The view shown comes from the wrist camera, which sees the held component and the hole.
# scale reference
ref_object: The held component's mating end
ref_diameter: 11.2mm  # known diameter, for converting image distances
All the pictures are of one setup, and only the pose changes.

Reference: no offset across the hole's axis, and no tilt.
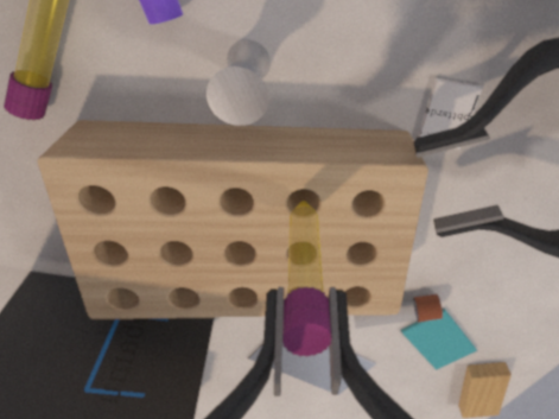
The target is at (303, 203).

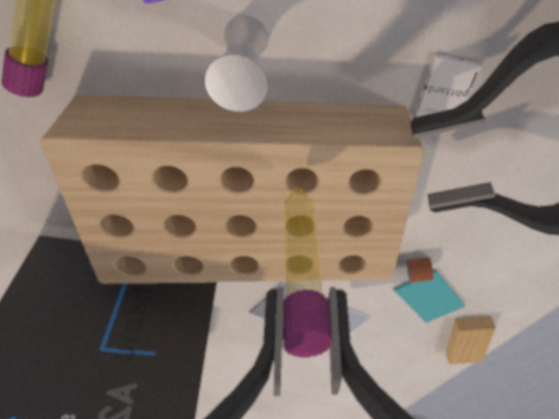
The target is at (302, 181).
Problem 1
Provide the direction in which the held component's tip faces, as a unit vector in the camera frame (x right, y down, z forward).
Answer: [-0.11, -0.65, 0.75]

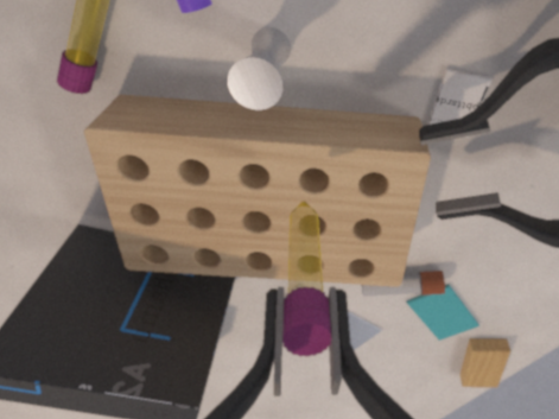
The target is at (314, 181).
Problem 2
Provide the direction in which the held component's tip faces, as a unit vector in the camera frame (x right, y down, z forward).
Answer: [-0.08, -0.54, 0.84]

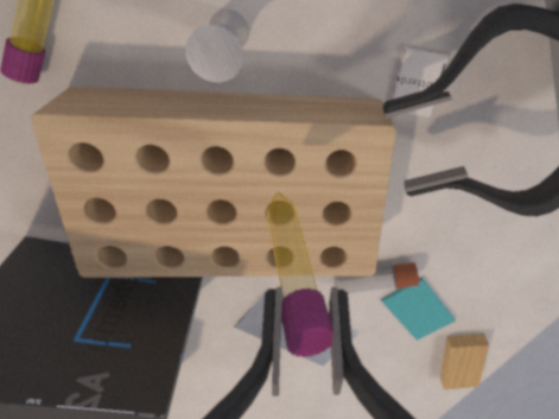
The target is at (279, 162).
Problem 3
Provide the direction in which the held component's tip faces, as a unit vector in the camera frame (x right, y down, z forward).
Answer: [-0.24, -0.61, 0.76]

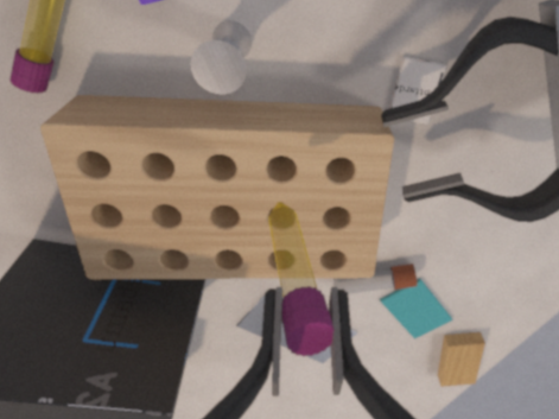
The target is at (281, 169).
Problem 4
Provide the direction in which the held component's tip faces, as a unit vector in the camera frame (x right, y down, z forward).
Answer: [-0.24, -0.54, 0.81]

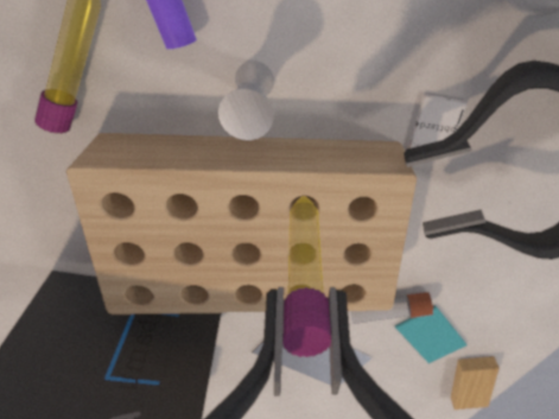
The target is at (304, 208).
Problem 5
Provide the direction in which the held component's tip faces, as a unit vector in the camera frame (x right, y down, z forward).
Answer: [-0.08, -0.58, 0.81]

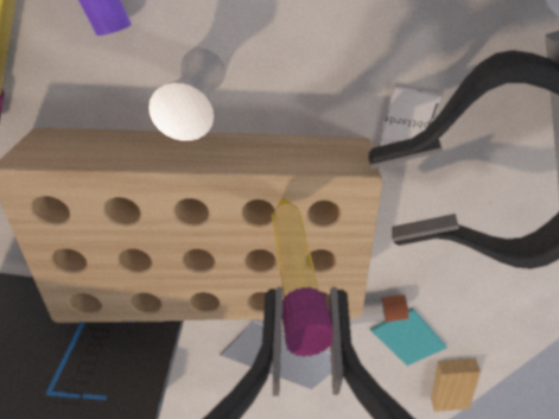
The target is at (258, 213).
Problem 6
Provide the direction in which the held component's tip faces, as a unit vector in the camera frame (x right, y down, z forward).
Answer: [-0.21, -0.56, 0.80]
